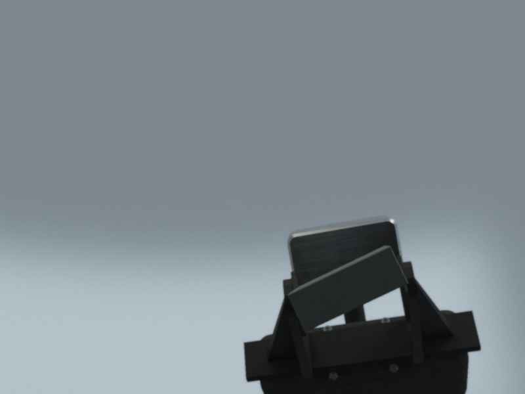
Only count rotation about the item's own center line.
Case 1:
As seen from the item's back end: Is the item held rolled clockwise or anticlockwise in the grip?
Clockwise
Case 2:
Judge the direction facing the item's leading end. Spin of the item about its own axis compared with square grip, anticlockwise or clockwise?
Anticlockwise
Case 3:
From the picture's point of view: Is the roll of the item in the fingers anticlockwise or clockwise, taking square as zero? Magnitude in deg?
Anticlockwise, 17°
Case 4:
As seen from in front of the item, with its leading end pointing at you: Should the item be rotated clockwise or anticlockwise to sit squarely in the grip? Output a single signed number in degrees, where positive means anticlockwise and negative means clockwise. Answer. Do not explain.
-17
